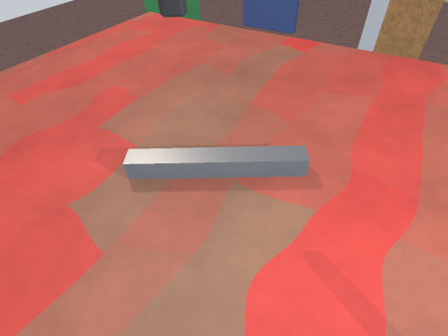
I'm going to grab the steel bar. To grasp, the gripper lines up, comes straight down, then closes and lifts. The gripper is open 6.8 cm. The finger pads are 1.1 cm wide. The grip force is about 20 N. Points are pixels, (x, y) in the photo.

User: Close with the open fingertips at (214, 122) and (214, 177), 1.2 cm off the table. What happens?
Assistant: It's held firmly, and lifts cleanly.
